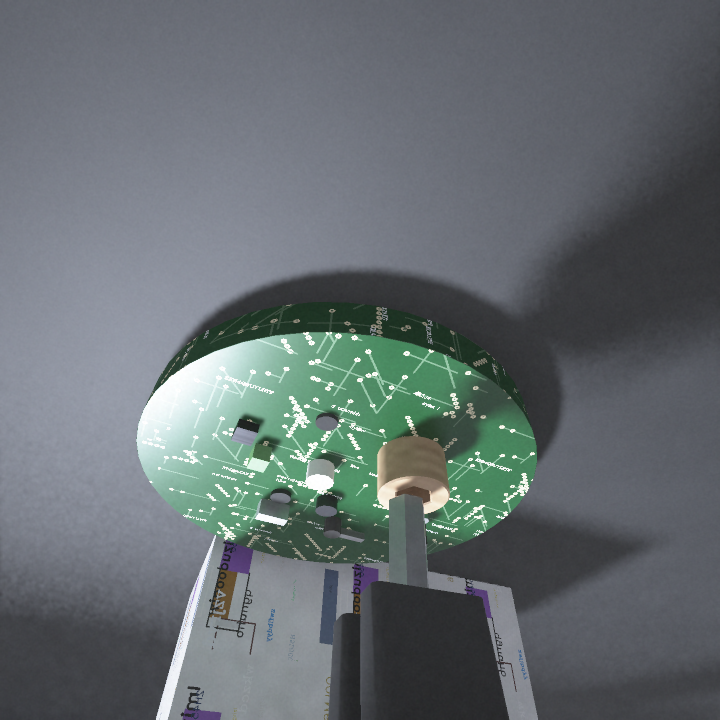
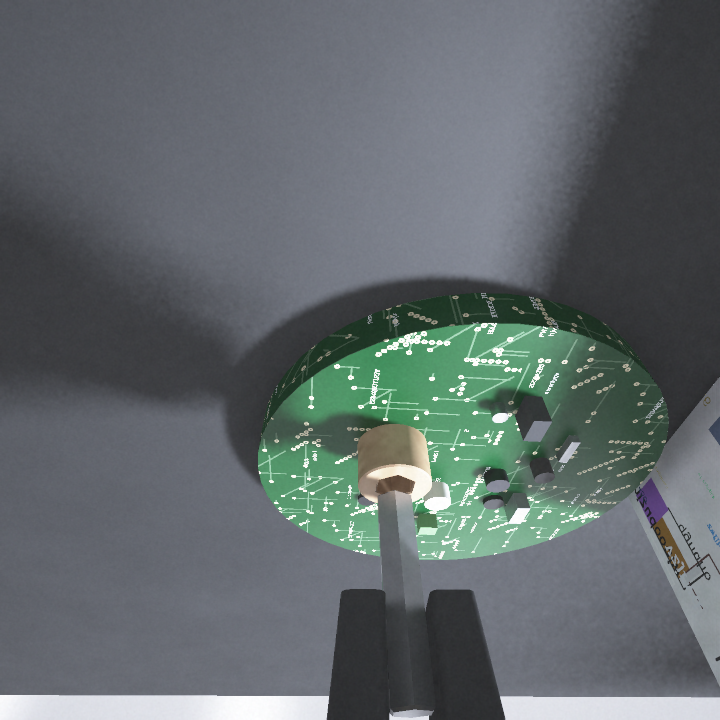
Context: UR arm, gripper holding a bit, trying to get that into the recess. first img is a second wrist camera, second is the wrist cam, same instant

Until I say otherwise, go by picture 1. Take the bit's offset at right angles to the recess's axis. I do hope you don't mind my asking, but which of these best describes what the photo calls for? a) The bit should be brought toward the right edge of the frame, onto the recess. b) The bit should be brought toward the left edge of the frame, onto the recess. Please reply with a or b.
a
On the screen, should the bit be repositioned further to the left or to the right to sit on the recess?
It should be repositioned further to the right.
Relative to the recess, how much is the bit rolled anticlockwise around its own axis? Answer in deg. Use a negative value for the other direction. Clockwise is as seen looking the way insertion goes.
5.9
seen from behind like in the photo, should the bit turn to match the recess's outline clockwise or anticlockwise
clockwise
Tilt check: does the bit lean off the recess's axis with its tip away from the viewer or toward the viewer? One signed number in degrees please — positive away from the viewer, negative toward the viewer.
-0.5
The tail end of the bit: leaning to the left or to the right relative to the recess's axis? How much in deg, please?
Left, 1.2°
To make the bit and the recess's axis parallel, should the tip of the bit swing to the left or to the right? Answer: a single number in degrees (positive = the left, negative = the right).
1.2
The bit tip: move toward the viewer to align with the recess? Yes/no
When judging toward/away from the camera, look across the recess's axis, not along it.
No
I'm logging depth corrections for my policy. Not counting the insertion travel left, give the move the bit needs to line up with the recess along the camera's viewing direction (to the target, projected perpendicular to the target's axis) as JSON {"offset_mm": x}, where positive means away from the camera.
{"offset_mm": 1.3}
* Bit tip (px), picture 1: [406, 501]
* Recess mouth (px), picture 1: [413, 497]
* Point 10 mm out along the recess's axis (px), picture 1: [416, 536]
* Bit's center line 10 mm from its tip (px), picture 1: [407, 541]
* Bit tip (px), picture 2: [393, 498]
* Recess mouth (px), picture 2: [395, 486]
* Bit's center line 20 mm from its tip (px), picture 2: [401, 584]
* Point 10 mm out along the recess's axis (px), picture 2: [398, 526]
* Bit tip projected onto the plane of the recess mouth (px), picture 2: [393, 491]
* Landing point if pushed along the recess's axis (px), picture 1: [406, 495]
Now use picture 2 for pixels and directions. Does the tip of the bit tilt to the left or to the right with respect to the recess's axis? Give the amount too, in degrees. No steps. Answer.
Left, 0.9°
